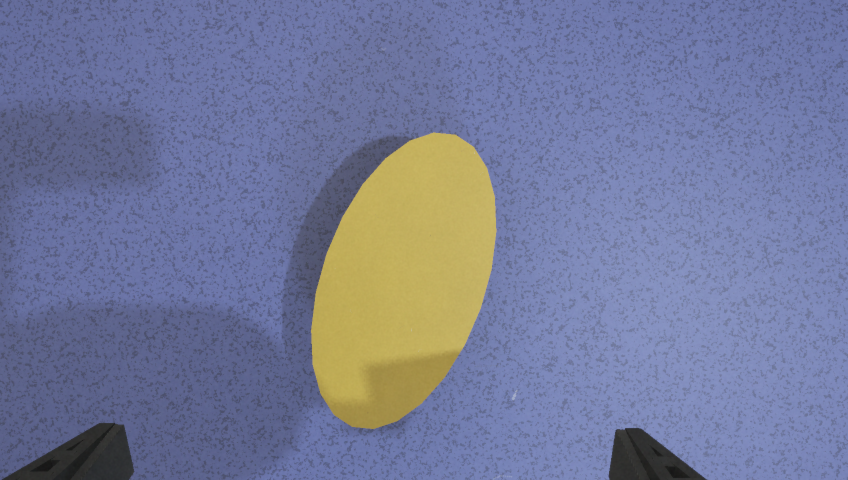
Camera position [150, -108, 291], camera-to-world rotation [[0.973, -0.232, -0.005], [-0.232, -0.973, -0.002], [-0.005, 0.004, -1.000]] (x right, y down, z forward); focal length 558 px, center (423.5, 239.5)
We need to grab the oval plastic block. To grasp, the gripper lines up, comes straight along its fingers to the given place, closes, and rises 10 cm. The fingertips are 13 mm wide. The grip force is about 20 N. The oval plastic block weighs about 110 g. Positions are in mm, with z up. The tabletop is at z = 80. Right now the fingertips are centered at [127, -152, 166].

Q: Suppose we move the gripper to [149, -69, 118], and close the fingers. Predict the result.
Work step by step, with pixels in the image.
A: Open fingertips: [218, 116] and [566, 118]
Their height above the table: 38 mm
Way in: clear.
Between the pads: nothing. They close 6 mm short of it.
Answer: The fingers miss it, and close on air.
